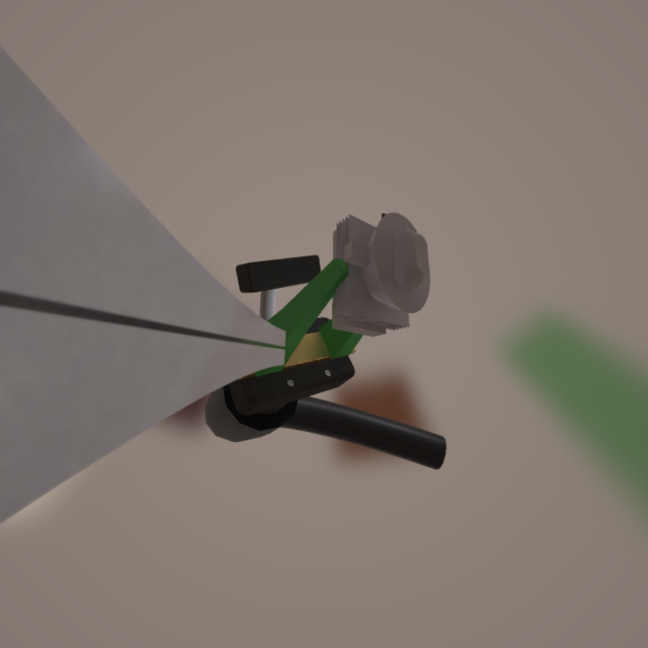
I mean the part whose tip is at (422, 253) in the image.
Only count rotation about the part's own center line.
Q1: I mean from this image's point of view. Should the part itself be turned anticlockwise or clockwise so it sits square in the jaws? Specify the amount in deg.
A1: Anticlockwise, 16°
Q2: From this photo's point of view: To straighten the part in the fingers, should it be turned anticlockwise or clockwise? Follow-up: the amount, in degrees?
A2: Anticlockwise, 16°
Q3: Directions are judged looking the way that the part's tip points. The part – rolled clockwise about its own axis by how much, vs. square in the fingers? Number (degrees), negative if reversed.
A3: -16
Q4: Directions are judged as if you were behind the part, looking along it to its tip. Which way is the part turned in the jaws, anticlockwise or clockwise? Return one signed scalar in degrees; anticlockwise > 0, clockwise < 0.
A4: 16
